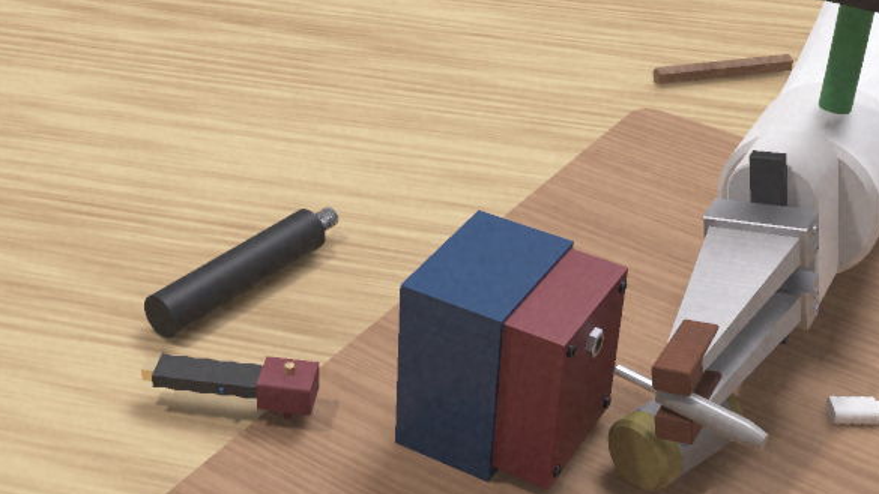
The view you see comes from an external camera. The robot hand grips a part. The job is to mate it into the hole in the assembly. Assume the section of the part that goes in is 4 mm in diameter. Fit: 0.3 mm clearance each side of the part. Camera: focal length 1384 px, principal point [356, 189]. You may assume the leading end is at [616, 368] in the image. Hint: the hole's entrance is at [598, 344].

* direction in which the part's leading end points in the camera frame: [-0.78, -0.37, 0.51]
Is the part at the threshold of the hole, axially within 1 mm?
no
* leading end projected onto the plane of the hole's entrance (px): [588, 358]
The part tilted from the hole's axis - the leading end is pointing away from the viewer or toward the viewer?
away
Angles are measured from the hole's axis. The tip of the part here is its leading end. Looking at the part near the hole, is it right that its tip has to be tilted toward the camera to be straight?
Yes
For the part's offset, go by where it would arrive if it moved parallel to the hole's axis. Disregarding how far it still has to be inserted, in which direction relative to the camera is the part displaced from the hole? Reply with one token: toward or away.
toward
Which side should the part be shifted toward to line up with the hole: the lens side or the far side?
the far side
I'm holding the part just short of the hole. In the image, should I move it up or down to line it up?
up
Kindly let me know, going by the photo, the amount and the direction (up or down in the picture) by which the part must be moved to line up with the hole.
Up, 6 mm
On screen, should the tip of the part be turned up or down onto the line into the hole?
down
